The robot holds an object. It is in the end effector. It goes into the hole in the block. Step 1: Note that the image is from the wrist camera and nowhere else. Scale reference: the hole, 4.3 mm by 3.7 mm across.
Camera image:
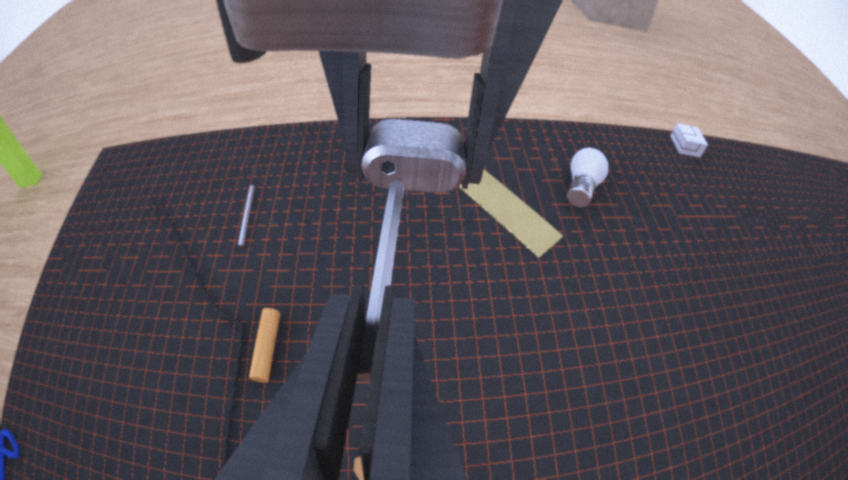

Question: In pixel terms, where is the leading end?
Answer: [397, 186]
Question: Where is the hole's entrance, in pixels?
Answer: [387, 167]
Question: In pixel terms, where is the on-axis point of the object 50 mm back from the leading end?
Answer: [368, 377]
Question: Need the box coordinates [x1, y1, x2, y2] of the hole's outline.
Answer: [380, 161, 395, 174]
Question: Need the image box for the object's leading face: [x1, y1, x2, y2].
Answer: [390, 179, 404, 191]
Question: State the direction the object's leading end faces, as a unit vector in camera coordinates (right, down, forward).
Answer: [0.05, -0.71, 0.71]
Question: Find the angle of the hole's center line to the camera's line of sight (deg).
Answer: 35°
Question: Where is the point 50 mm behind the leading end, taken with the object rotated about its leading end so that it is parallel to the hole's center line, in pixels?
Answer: [373, 377]
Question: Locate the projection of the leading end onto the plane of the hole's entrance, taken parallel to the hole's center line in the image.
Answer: [399, 168]
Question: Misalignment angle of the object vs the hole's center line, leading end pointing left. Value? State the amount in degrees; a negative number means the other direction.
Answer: -1
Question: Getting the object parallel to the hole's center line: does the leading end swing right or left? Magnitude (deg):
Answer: left, 1°
